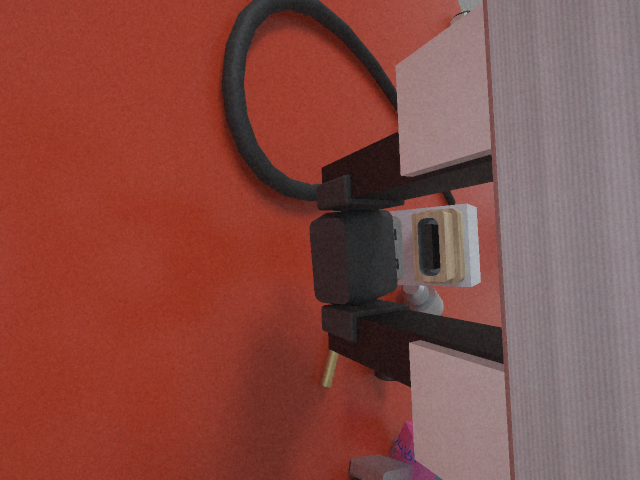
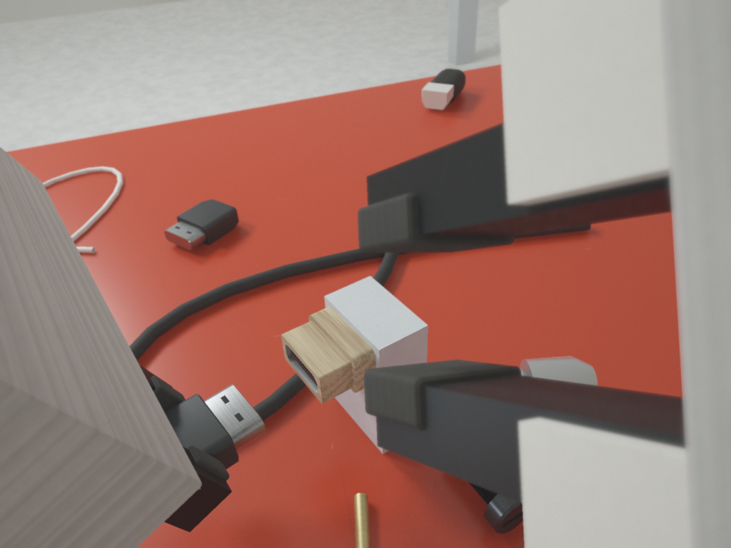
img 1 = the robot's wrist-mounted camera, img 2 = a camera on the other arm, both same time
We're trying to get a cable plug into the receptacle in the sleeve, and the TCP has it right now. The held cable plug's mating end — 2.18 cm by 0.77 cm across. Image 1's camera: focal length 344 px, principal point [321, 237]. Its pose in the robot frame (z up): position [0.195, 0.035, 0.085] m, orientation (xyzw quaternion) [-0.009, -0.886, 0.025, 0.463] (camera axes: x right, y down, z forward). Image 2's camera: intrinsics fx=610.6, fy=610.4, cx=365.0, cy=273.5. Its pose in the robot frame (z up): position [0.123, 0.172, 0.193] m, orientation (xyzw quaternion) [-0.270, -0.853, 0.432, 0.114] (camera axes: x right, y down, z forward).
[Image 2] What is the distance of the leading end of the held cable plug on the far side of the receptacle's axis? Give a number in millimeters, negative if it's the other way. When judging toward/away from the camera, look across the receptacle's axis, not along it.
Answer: 4.4
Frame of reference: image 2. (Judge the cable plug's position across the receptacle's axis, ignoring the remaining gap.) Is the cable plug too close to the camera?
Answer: No.
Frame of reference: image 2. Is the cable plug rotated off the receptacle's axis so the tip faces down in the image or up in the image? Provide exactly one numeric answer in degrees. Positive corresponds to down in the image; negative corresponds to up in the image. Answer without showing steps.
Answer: -5
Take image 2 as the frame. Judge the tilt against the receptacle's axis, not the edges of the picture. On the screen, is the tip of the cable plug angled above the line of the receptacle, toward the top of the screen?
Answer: Yes
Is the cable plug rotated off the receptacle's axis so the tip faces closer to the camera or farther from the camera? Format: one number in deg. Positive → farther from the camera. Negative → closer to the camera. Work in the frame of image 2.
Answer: 0
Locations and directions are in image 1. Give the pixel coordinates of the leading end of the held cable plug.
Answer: [392, 248]
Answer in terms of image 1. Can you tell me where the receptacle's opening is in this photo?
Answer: [428, 246]
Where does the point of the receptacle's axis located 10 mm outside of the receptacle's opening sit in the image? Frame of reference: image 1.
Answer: [419, 247]
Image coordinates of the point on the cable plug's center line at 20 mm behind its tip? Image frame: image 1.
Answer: [362, 254]
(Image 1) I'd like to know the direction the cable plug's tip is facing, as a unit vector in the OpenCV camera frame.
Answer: [0.61, -0.07, 0.79]
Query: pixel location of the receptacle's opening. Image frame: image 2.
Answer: [301, 368]
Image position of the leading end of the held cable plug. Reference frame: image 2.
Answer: [248, 407]
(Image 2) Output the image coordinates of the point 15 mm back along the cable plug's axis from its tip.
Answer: [208, 432]
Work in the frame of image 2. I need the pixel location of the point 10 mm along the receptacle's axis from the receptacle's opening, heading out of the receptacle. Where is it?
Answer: [274, 381]
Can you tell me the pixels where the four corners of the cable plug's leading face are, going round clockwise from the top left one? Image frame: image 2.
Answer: [230, 380], [263, 419], [267, 434], [235, 395]
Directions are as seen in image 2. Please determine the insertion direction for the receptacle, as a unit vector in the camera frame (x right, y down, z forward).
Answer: [0.83, -0.36, 0.43]
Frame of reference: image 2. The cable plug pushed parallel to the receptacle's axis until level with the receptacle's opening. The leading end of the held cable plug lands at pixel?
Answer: [302, 380]
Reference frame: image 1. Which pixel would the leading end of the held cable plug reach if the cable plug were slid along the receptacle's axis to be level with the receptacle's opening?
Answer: [413, 247]
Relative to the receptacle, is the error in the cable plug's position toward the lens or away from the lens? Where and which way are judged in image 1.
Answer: Away from the lens
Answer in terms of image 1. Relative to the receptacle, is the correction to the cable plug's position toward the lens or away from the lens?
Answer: Toward the lens
